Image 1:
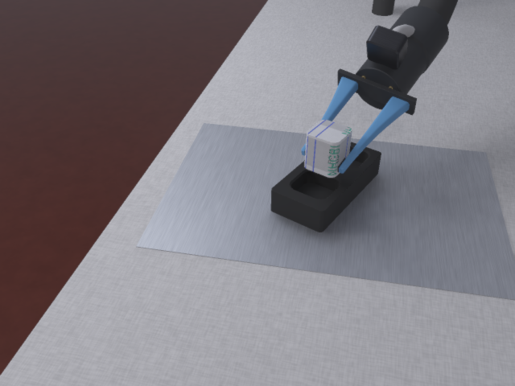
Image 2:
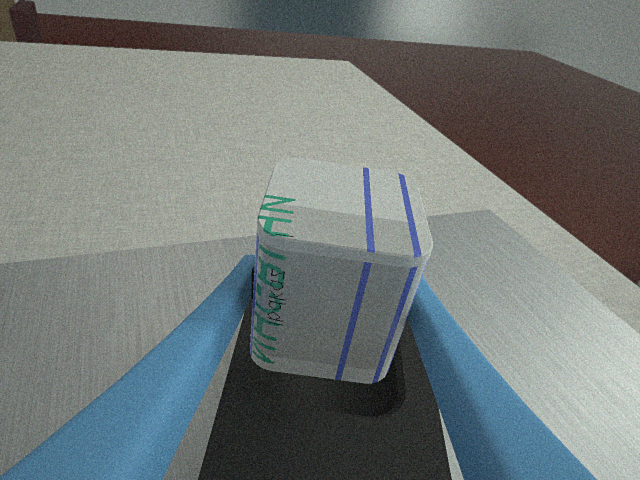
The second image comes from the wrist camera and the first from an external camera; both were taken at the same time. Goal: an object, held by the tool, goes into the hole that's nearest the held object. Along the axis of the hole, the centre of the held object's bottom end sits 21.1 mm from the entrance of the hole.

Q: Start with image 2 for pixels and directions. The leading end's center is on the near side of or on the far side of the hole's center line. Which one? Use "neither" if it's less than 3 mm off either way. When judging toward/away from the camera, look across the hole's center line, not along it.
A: near side
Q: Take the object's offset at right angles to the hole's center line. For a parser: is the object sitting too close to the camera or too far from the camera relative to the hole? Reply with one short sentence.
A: It is too close to the camera.
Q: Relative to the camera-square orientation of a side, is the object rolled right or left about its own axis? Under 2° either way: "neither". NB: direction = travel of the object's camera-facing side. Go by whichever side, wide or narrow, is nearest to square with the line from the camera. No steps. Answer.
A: right
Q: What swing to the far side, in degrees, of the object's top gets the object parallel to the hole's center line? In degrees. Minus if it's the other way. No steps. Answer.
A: 0
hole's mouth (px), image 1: (315,183)
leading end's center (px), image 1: (326,165)
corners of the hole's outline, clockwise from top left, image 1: (287,185), (308,167), (343,180), (323,200)
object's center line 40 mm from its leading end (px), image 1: (329,133)
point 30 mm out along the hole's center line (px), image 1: (317,160)
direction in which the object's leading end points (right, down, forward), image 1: [-0.01, 0.80, 0.60]
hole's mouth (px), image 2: (332,349)
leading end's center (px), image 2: (321,323)
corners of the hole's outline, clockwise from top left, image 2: (276,295), (391,311), (402,416), (256,397)
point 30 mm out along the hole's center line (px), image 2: (347,283)
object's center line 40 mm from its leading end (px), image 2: (344,208)
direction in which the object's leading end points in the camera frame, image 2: [-0.13, 0.80, 0.58]
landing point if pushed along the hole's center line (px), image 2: (313,368)
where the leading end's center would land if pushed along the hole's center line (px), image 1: (324,181)
